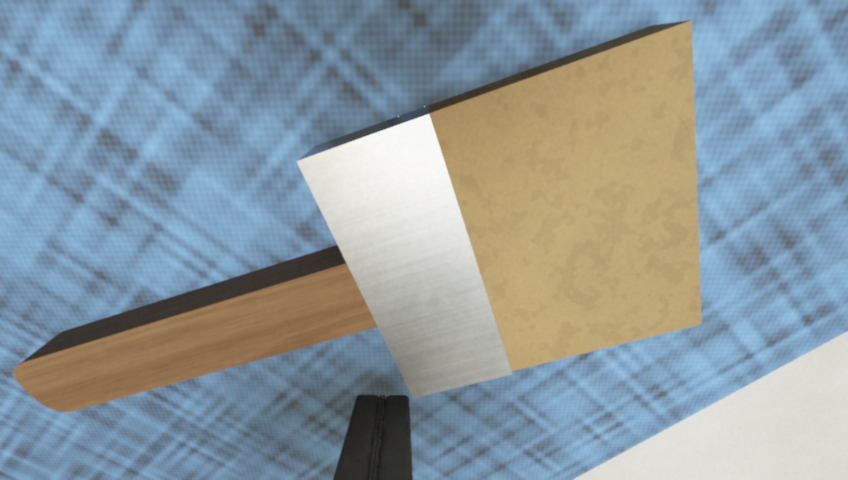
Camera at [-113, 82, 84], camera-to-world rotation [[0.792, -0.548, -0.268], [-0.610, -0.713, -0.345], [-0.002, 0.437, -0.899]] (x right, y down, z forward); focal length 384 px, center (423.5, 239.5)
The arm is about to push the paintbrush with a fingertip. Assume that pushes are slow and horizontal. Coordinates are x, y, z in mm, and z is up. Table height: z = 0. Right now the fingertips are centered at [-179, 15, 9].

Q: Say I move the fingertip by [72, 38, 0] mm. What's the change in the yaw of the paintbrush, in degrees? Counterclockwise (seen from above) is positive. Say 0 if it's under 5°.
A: 40
